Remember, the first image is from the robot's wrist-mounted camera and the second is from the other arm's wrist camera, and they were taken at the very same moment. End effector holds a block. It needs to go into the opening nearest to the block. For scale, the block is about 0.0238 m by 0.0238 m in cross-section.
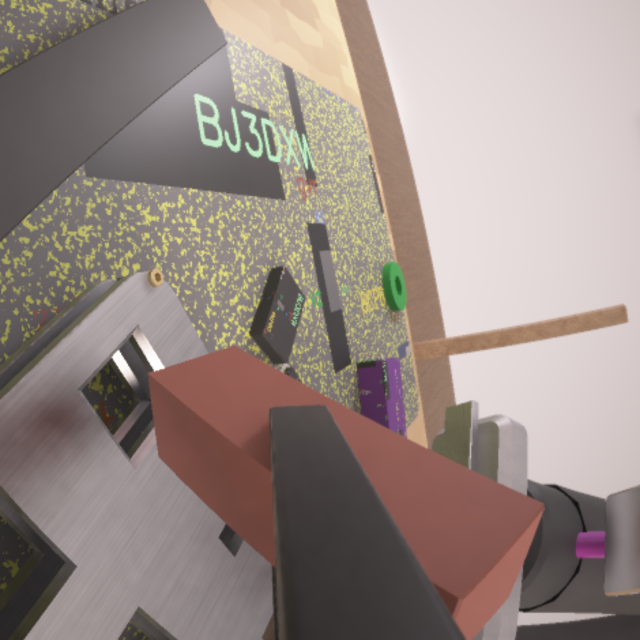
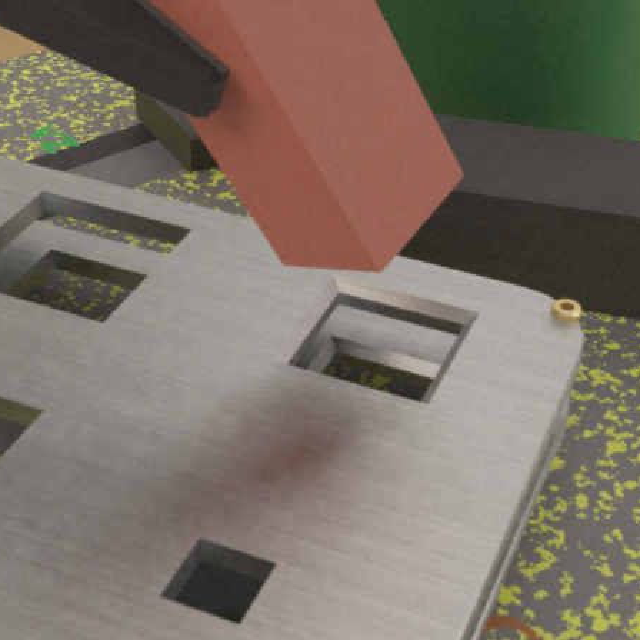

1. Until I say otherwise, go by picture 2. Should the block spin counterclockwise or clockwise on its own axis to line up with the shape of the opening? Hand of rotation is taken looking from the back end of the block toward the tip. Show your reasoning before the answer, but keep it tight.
Across its tip, its midline runs from (332, 269) to (411, 179)
Matched to the opening, that would run from (349, 268) to (394, 182)
So it's rolled about 19° clockwise
So: Counterclockwise
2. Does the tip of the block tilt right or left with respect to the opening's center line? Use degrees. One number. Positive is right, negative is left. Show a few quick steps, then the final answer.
Tip at (372, 223)
30 mm back along its center line: (284, 70)
If it were straight, that would be at (384, 50)
The difference has a component of 99.6 px left
At about 6.61 px/mm, that's 99.6 / 6.61 = 15.1 mm
Its back end leans asin(15.1 / 30) = 30° that way, so its tip points right
So: 30
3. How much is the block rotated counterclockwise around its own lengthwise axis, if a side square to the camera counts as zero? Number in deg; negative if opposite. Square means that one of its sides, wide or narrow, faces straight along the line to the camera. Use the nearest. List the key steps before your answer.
Across its tip, its midline runs from (332, 269) to (411, 179)
Square to the camera, that would run from (313, 259) to (432, 187)
So it's rolled about 35° counterclockwise
So: 35
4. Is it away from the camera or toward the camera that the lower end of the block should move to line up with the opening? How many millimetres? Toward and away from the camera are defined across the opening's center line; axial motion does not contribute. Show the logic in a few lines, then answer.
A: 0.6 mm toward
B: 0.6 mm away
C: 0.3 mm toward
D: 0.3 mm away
Picture 2: tip at (372, 223), opening at (377, 335)
Picture 1: tip at (195, 401), opening at (135, 396)
Let g be the gap along the axis, d the offset away from picture 2's camera, and s the offset to the right in picture 2
s ≈ -2.2 mm
In picture 2 it looks 18.5 mm out along the axis: 0.8 g + 0.6 d = 18.5
In picture 1 it looks 14.4 mm out along the axis: 0.69 g - 0.61 d + 0.38 s = 14.4
Solving: g = 22.6 mm, d = 0.6 mm
So: A
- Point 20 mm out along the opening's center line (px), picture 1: (191, 394)
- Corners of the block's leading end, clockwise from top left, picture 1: (148, 373), (231, 346), (235, 423), (159, 454)
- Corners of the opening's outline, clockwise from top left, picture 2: (339, 283), (465, 315), (420, 394), (285, 356)
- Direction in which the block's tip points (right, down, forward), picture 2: [0.48, 0.68, 0.55]
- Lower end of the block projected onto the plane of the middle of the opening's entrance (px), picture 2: (365, 332)
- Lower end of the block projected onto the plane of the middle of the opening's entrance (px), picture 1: (131, 402)
